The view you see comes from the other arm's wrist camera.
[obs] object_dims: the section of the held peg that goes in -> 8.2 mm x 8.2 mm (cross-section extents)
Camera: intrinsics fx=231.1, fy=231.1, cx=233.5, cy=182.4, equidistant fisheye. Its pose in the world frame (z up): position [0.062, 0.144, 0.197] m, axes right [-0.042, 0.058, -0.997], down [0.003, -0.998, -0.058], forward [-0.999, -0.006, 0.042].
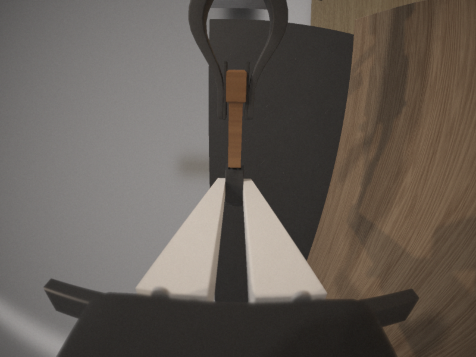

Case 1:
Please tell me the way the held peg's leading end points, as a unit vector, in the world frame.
[-0.50, -0.87, -0.01]
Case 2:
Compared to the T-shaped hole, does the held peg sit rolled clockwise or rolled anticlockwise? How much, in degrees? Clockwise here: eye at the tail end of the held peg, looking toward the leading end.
Unclear from this view: somewhere between 13° clockwise and 26° anticlockwise. I'd look again from closer, or from another side.
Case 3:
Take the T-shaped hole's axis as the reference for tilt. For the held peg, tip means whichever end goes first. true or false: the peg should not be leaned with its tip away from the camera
true
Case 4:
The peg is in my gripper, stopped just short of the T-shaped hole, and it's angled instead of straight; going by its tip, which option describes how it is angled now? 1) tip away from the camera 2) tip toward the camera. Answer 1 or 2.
1
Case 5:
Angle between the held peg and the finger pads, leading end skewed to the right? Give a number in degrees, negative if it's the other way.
0
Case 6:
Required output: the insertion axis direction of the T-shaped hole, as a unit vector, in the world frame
[-0.46, -0.89, -0.01]
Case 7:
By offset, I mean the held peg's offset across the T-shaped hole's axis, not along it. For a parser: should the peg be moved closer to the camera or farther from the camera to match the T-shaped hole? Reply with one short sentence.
It should be moved farther from the camera.
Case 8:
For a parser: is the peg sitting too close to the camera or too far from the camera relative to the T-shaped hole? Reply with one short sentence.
It is too close to the camera.
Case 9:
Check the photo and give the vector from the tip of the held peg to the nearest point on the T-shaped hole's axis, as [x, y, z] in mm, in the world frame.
[-4.3, 2.2, 0.0]
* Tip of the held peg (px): x=234, y=164
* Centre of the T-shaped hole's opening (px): x=234, y=166
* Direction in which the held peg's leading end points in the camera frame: [-0.02, 0.86, 0.50]
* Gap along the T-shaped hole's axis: 3.6 mm
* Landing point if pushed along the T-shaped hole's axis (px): x=234, y=169
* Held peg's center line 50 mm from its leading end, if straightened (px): x=236, y=90
